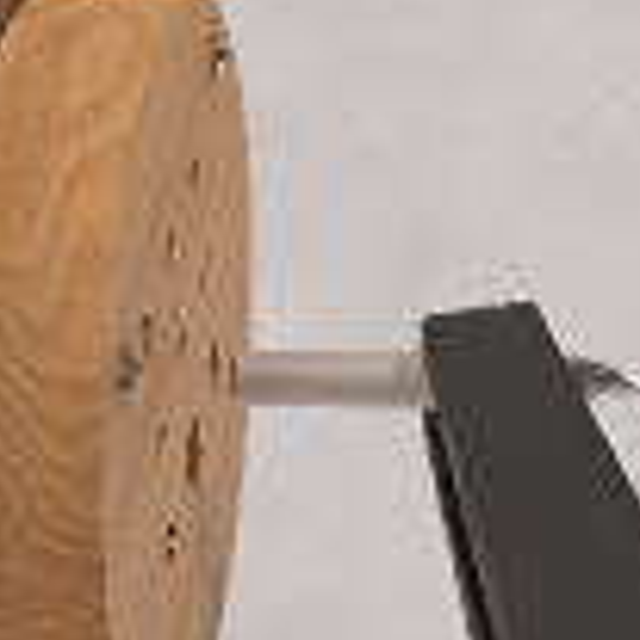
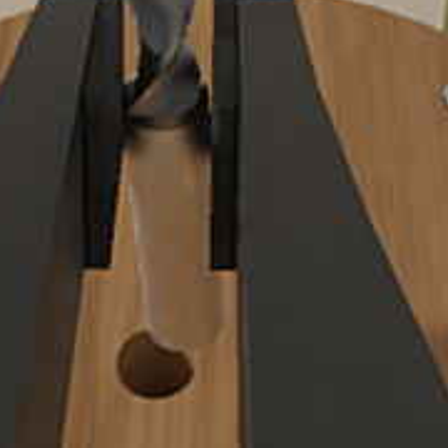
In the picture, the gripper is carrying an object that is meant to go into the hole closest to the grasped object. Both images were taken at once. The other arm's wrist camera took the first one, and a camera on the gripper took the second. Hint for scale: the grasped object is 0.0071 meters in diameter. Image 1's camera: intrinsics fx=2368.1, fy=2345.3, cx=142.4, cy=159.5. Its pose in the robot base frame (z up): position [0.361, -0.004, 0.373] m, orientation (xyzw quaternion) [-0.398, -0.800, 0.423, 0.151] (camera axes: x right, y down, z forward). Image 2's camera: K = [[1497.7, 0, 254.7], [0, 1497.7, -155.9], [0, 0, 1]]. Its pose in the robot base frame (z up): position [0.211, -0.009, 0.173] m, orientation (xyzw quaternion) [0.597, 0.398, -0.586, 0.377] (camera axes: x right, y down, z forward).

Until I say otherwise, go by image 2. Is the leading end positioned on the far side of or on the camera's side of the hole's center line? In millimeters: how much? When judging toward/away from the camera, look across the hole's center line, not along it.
0 mm
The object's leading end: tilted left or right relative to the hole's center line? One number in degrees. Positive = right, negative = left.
3
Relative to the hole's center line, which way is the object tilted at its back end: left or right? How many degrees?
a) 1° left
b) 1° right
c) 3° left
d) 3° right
c
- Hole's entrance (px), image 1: [182, 358]
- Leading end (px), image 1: [235, 377]
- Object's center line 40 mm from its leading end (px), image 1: [560, 382]
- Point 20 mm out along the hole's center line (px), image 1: [342, 366]
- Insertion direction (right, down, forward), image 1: [-0.98, -0.03, 0.20]
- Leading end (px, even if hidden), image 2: [185, 321]
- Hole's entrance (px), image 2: [156, 362]
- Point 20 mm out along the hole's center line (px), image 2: [154, 225]
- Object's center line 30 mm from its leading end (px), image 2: [164, 93]
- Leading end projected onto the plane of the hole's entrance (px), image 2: [185, 363]
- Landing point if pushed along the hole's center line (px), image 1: [183, 374]
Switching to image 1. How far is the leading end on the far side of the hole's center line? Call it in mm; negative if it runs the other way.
2
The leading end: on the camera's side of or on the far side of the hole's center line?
Far side
